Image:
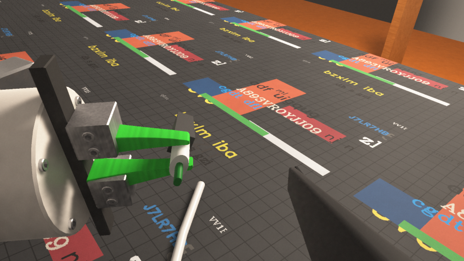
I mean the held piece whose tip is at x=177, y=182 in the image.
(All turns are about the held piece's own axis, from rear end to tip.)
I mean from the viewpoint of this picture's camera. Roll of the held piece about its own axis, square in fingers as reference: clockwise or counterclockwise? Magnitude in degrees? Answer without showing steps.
Clockwise, 25°
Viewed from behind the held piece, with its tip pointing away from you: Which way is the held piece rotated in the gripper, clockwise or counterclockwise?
Counterclockwise
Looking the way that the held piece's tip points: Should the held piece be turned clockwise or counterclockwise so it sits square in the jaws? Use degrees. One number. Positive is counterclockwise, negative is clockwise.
-25
